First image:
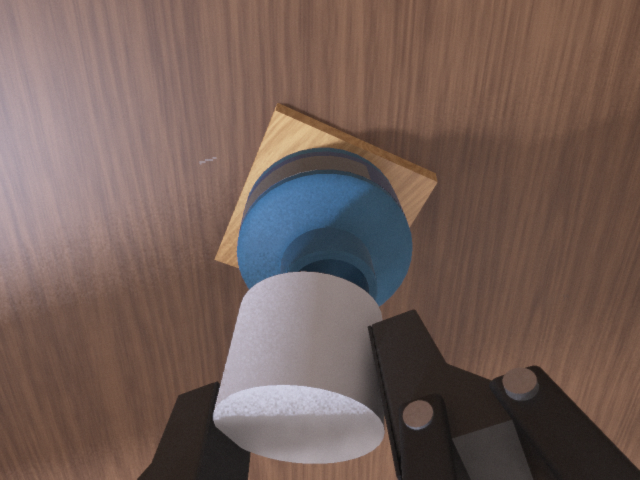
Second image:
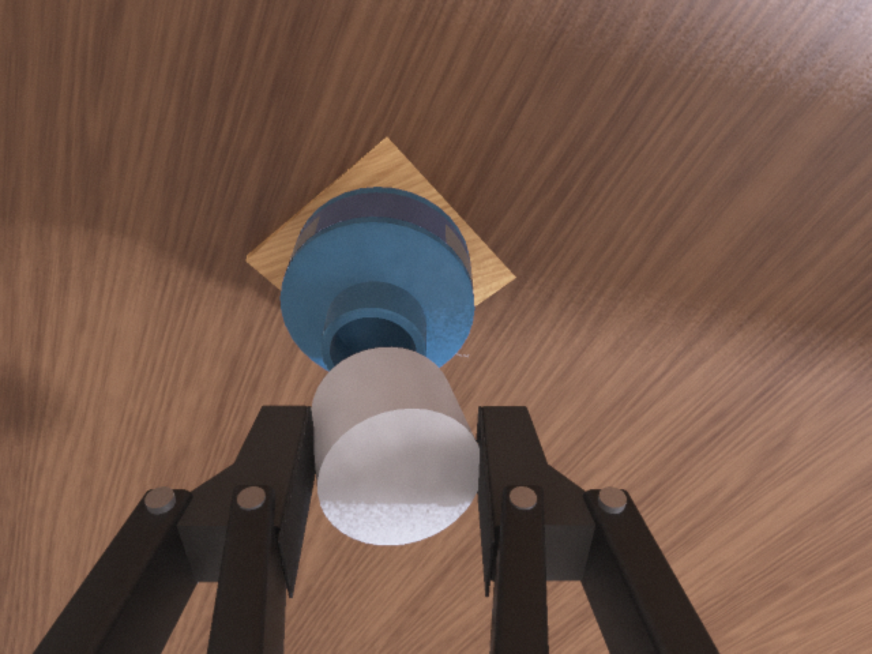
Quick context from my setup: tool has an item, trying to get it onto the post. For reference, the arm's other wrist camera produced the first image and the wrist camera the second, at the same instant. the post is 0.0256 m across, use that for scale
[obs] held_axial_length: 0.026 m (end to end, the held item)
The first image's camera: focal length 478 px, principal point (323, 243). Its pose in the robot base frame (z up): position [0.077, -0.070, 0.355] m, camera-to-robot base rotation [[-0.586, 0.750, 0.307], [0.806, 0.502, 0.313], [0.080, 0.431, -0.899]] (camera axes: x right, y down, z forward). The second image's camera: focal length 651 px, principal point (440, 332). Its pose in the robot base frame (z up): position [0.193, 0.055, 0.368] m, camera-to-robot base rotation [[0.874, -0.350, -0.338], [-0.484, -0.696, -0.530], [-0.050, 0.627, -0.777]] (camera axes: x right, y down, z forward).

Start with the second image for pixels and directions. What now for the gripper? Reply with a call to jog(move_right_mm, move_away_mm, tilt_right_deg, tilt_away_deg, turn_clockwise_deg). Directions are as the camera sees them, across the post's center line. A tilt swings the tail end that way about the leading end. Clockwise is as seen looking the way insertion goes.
jog(-3.6, -4.9, -11, 12, 0)
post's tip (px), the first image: (328, 293)
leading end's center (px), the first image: (310, 318)
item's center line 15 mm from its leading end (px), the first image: (304, 377)
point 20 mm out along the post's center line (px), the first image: (333, 346)
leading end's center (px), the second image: (383, 410)
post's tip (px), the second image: (373, 352)
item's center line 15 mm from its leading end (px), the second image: (393, 447)
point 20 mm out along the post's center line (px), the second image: (366, 408)
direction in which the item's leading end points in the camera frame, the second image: [-0.22, -0.42, 0.88]
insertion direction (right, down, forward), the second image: [-0.02, -0.58, 0.81]
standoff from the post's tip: 14.6 mm
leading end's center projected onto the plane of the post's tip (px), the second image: (386, 369)
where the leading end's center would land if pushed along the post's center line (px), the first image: (309, 282)
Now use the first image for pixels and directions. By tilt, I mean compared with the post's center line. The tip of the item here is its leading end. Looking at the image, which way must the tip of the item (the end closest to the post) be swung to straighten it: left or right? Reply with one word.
left
